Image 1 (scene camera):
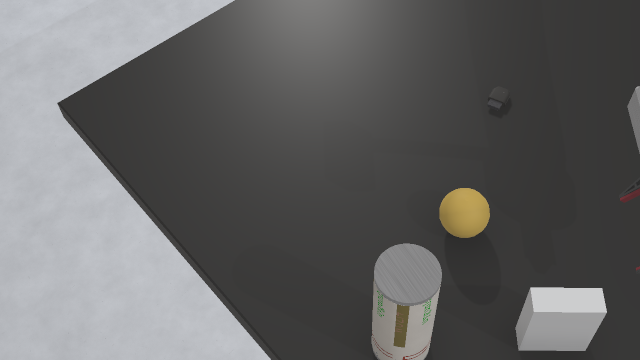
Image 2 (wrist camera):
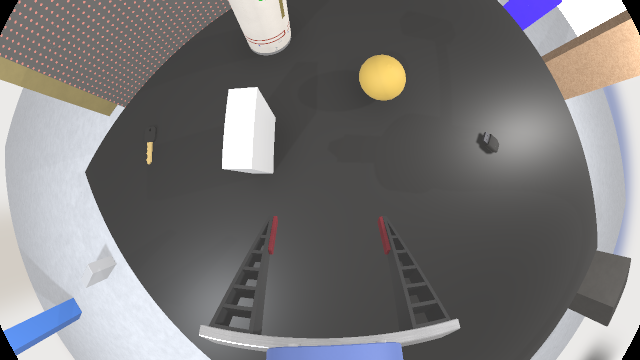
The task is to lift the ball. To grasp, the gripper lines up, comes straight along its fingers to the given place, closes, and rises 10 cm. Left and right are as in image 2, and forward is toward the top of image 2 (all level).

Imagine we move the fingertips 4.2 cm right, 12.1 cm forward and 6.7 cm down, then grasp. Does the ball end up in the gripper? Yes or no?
No
